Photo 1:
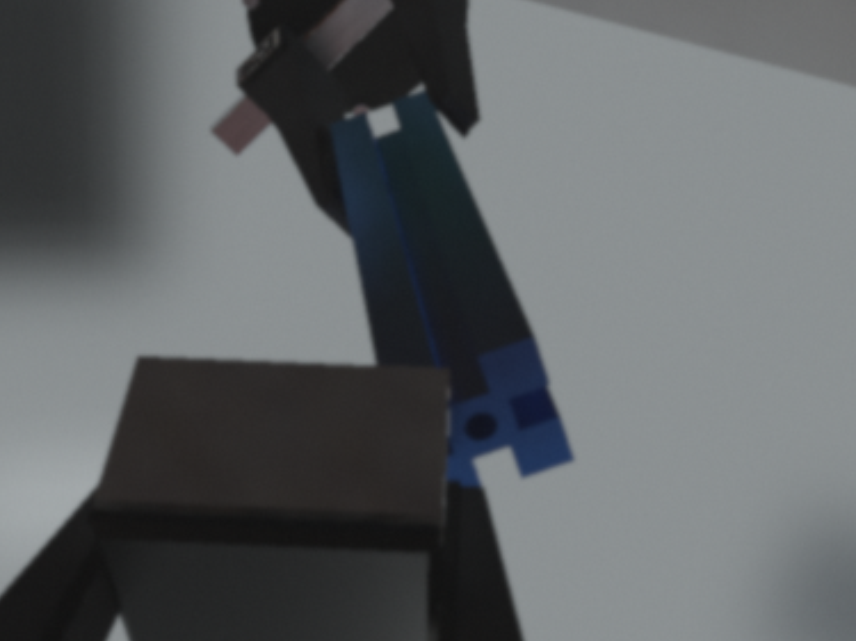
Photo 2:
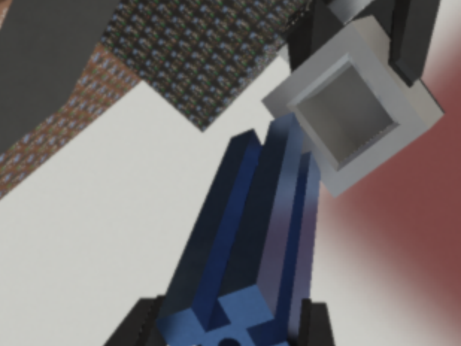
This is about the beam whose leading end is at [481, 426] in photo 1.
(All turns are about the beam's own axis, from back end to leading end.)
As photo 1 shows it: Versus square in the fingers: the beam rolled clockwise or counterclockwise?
Clockwise
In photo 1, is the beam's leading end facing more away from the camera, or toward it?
Toward
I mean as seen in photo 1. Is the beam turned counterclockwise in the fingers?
No
